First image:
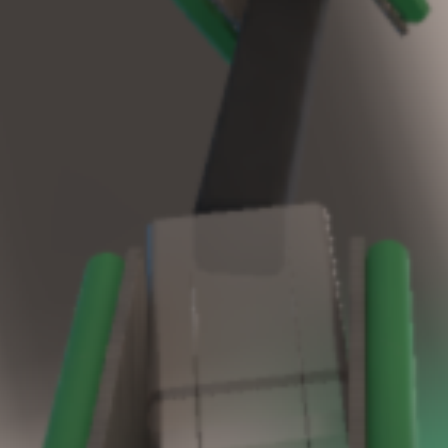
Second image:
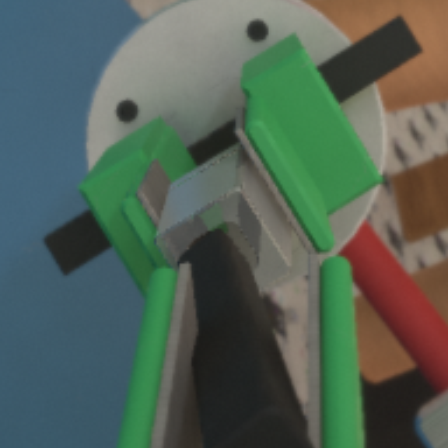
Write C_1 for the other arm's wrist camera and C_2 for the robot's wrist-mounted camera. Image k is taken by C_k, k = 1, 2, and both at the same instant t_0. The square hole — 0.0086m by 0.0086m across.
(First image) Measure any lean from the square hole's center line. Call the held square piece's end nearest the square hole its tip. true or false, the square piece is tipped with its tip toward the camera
true
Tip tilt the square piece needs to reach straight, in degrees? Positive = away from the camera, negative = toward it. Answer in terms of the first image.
+4°
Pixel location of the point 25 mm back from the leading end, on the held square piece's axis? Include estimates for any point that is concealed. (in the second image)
[225, 312]
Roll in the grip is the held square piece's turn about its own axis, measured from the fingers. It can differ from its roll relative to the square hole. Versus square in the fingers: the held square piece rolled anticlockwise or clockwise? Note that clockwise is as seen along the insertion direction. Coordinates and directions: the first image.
Anticlockwise
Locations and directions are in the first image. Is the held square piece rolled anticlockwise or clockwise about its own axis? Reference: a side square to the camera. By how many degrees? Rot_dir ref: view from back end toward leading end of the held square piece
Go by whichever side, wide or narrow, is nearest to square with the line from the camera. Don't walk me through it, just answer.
Clockwise, 10°
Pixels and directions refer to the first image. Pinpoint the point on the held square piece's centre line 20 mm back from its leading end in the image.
[264, 116]
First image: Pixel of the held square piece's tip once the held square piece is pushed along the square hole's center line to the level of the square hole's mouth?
[242, 294]
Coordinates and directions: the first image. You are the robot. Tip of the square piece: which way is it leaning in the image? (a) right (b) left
b
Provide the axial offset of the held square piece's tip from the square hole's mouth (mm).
7 mm
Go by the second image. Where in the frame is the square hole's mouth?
[223, 255]
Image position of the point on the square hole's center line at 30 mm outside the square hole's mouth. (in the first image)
[226, 76]
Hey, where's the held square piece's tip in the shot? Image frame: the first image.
[238, 240]
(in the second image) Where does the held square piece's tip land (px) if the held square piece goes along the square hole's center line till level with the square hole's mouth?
[216, 246]
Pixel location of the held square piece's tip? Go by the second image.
[214, 265]
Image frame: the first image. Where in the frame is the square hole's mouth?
[241, 279]
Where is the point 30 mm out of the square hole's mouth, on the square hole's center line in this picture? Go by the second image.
[210, 346]
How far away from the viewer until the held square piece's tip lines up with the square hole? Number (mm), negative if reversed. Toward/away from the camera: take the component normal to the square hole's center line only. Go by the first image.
-2
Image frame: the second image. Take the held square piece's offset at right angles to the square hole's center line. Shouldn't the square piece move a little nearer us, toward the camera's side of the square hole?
No
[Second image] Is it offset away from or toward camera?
Toward
